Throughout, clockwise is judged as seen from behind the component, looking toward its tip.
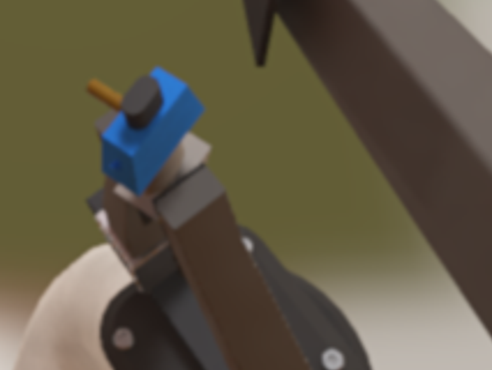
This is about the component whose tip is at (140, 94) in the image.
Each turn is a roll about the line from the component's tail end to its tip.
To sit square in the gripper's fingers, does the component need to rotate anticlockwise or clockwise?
anticlockwise
